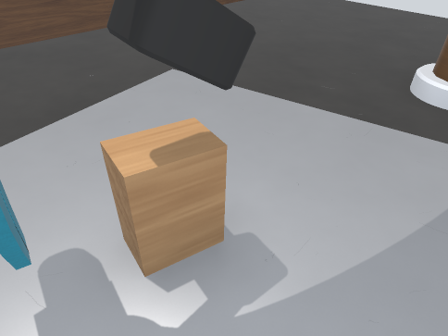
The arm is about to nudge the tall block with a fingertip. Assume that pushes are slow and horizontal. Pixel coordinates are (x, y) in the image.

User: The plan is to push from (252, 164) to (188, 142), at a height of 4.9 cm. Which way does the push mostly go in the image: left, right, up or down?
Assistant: left

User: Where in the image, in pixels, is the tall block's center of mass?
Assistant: (169, 197)

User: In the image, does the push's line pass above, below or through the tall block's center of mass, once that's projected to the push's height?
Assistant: Above it

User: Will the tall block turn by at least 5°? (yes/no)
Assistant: yes
